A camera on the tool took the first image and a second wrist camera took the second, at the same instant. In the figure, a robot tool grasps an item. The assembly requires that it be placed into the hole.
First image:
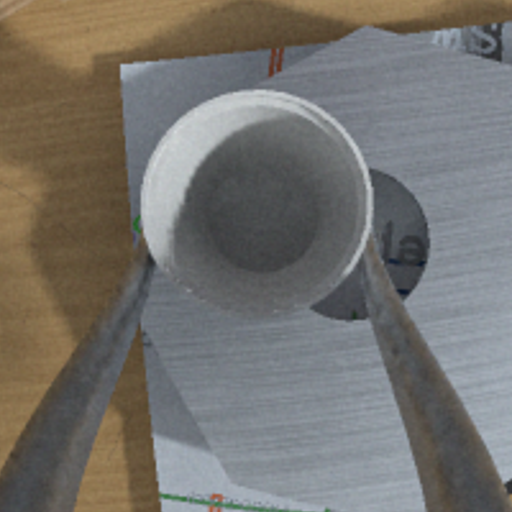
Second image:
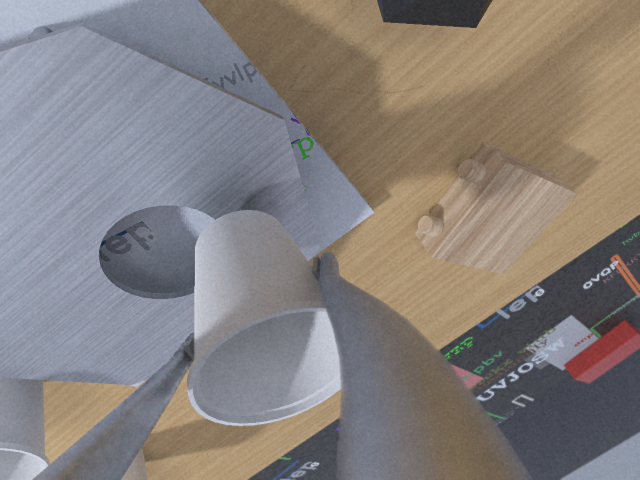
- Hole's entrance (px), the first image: (352, 243)
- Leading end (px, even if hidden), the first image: (263, 218)
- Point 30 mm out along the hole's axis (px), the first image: (369, 239)
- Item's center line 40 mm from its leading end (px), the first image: (257, 205)
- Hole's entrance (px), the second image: (168, 256)
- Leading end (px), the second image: (242, 247)
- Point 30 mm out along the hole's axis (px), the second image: (175, 332)
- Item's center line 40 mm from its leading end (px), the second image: (277, 355)
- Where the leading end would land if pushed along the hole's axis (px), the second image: (237, 229)
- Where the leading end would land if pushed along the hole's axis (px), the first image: (262, 220)

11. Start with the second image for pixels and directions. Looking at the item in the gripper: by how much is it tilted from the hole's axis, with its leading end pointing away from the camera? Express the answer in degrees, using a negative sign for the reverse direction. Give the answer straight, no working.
1

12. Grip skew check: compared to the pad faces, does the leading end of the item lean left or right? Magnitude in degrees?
Left, 2°

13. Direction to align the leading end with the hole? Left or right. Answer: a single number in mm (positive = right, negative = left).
-21.8

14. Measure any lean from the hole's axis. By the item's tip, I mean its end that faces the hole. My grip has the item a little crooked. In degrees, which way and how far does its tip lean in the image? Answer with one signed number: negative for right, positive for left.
2°

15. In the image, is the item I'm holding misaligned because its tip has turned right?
No

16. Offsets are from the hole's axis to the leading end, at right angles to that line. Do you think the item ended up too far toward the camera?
Yes

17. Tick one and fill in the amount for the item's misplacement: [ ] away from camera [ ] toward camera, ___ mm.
Toward camera, 5.9 mm

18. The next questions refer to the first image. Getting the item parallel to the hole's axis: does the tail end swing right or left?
Right
